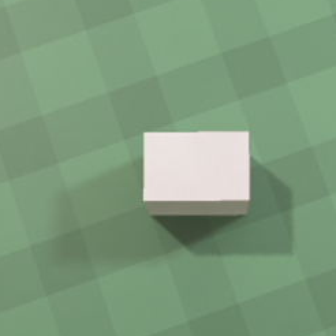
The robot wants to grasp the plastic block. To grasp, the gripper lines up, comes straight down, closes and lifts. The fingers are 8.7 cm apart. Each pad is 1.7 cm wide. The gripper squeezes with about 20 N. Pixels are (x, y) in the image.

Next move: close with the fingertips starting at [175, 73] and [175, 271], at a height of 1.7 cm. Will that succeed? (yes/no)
yes
